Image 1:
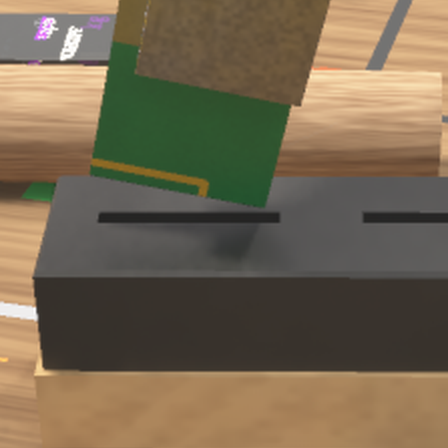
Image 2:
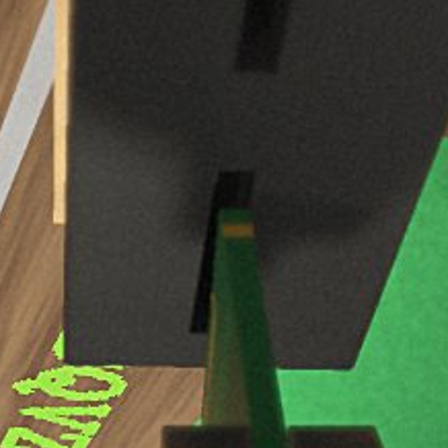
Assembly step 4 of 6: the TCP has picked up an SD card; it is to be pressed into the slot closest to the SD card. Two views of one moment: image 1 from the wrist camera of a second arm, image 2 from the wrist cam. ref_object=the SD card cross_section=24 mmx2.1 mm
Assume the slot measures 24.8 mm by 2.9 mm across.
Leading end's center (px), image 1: (177, 188)
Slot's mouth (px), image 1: (188, 217)
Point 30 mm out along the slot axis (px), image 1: (181, 7)
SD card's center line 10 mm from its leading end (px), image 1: (191, 123)
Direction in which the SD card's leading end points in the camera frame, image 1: [-0.21, 0.79, 0.58]
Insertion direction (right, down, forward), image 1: [0.01, 0.81, 0.58]
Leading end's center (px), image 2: (222, 319)
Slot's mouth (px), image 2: (219, 259)
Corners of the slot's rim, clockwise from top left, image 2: (216, 170), (256, 170), (222, 333), (188, 333)
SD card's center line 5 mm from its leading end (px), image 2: (230, 373)
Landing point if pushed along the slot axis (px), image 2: (218, 268)
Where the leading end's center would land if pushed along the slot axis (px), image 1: (179, 217)
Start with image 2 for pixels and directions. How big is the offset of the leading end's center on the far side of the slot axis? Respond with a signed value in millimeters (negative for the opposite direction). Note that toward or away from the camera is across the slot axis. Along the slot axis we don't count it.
1.3
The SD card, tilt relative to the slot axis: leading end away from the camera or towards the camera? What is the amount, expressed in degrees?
Away, 13°
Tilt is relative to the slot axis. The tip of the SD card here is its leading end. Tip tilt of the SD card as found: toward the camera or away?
As found, the tip is tilted 13° away from the camera.
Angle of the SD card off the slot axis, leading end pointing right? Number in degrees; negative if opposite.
-2
